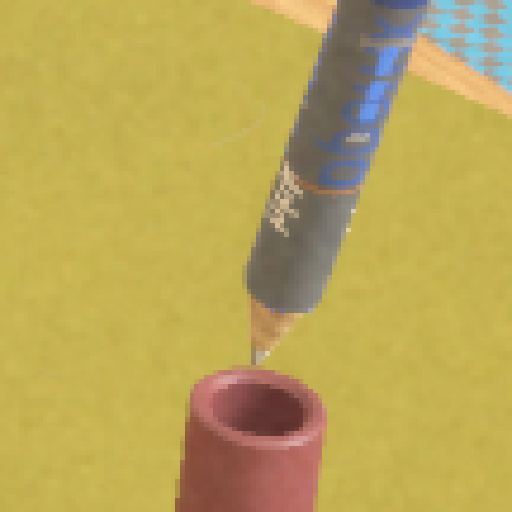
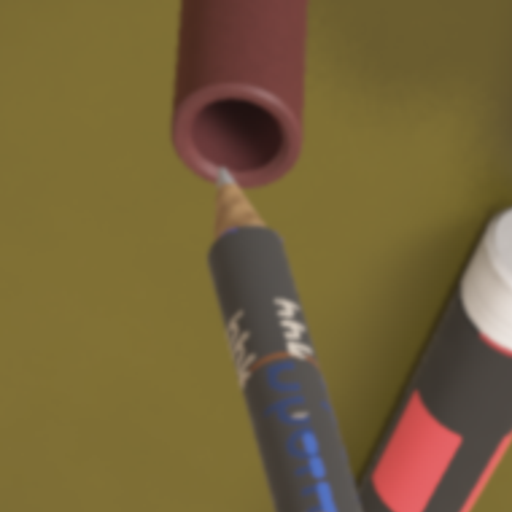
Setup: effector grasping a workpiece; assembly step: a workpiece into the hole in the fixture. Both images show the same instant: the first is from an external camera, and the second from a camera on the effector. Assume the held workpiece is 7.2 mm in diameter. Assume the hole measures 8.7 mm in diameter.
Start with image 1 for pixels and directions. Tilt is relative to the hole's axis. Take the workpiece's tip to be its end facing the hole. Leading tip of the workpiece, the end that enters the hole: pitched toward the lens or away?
Away

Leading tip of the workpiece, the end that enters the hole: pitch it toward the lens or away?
Toward the lens

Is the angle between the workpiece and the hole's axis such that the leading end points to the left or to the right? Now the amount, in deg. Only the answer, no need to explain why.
8° left

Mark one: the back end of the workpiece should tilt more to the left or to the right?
left

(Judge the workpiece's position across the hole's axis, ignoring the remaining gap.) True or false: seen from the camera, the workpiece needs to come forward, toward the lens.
True

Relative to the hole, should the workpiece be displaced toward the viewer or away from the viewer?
Toward the viewer
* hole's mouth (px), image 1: [258, 403]
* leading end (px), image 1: [254, 362]
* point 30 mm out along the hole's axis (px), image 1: [295, 122]
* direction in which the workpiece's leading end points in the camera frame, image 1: [-0.09, 0.75, 0.66]
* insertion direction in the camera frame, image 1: [0.00, 0.89, 0.46]
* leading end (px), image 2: [222, 171]
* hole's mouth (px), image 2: [236, 140]
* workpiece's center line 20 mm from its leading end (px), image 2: [267, 332]
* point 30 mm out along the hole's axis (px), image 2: [221, 391]
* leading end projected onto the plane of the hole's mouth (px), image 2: [223, 141]
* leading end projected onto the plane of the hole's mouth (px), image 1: [250, 396]

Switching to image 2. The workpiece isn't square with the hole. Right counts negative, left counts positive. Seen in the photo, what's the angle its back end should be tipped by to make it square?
14°
